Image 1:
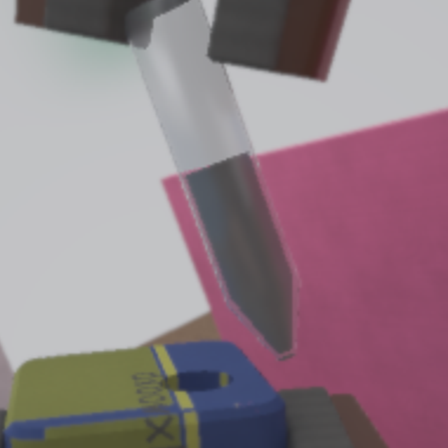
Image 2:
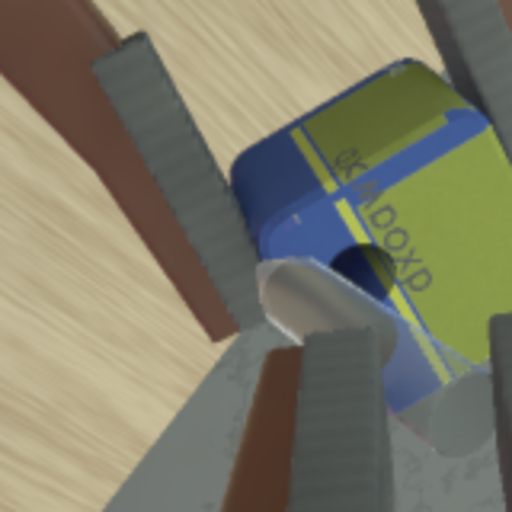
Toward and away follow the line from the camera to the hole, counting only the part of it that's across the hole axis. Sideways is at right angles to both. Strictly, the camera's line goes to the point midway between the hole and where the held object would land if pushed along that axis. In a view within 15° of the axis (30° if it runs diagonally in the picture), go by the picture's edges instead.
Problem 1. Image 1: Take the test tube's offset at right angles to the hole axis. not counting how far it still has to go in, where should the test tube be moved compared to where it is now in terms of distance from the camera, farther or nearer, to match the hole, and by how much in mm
farther, 8 mm
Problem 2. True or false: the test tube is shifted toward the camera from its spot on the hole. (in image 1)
True
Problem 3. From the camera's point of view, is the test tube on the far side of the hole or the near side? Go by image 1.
The near side
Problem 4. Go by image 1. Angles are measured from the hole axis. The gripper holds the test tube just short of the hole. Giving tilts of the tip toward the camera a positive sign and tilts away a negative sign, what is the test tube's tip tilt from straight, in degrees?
+4°
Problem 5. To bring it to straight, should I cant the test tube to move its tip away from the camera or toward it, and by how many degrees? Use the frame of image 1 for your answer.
Tip away from the camera, 4°
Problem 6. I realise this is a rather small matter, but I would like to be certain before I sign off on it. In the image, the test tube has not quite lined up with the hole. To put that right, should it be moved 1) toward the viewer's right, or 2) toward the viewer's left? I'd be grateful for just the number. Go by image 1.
2
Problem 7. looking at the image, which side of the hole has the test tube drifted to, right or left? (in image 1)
right
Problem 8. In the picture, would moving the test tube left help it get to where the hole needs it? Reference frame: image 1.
Yes
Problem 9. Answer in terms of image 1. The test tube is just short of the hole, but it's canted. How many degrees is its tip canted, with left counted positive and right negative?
-17°
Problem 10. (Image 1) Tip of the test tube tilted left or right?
Right
